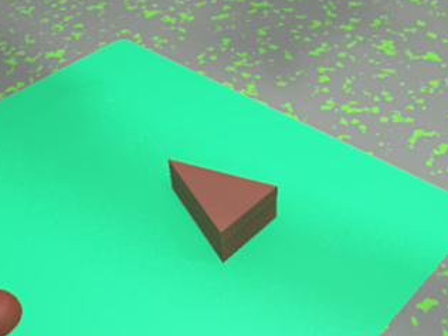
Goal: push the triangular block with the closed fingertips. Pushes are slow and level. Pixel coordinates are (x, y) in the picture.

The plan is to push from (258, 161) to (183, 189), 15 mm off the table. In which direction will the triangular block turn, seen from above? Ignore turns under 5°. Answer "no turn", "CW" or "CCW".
CCW
